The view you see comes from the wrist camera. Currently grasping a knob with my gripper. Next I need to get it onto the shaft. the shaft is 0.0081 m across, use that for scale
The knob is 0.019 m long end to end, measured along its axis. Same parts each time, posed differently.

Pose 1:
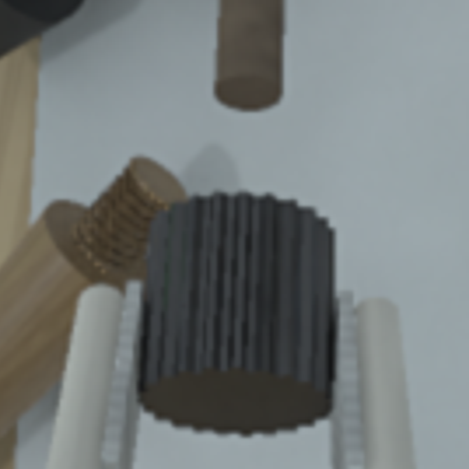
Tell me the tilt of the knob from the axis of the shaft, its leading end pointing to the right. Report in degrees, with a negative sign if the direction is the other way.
0
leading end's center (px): (242, 234)
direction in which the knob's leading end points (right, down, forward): [0.03, -0.86, 0.52]

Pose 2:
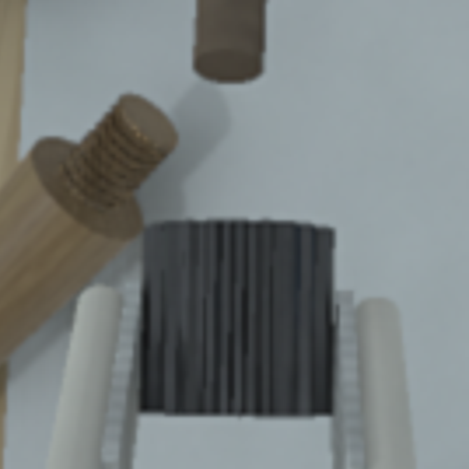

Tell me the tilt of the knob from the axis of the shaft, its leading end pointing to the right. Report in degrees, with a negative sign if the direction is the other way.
-2
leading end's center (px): (239, 229)
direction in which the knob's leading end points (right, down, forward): [0.01, -0.98, 0.18]

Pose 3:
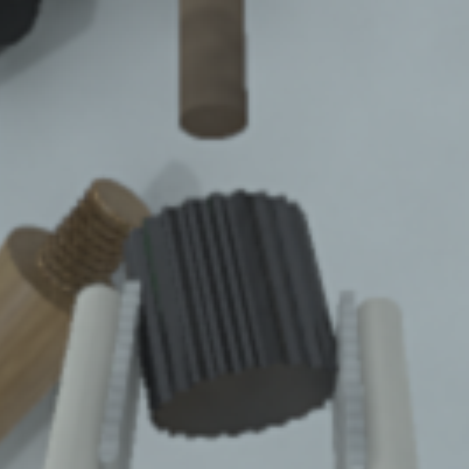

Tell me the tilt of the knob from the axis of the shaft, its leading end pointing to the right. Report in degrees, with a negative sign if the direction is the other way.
-10
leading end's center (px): (214, 235)
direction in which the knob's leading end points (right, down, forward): [-0.19, -0.84, 0.50]

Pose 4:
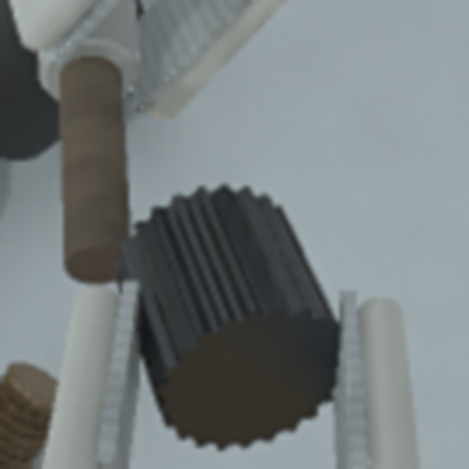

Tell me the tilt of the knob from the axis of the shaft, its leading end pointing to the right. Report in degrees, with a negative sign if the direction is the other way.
-11
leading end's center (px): (204, 255)
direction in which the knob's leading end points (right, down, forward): [-0.29, -0.59, 0.75]

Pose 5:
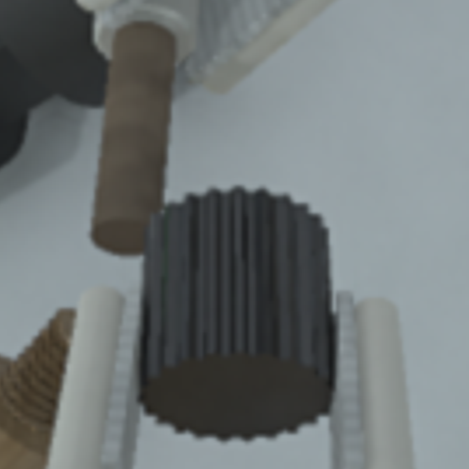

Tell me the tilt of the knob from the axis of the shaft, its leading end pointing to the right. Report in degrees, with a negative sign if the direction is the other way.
-2
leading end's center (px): (236, 238)
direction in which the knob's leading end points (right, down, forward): [-0.01, -0.79, 0.61]

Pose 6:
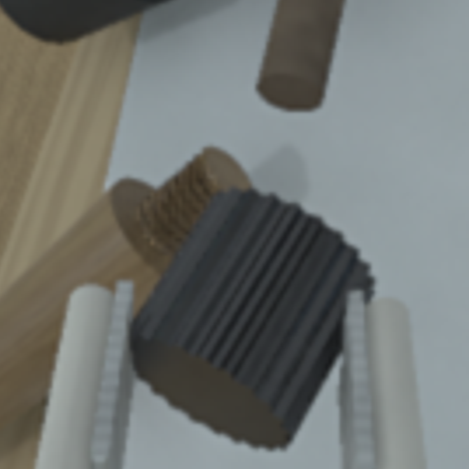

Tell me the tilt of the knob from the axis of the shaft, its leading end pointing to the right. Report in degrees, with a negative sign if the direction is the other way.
17
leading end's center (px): (292, 246)
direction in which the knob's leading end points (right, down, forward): [0.48, -0.74, 0.46]

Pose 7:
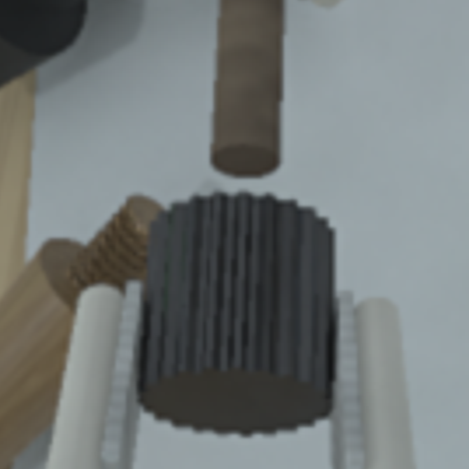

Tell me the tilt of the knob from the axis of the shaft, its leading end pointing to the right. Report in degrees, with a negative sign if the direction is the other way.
0
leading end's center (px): (242, 234)
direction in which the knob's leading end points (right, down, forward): [0.03, -0.86, 0.52]
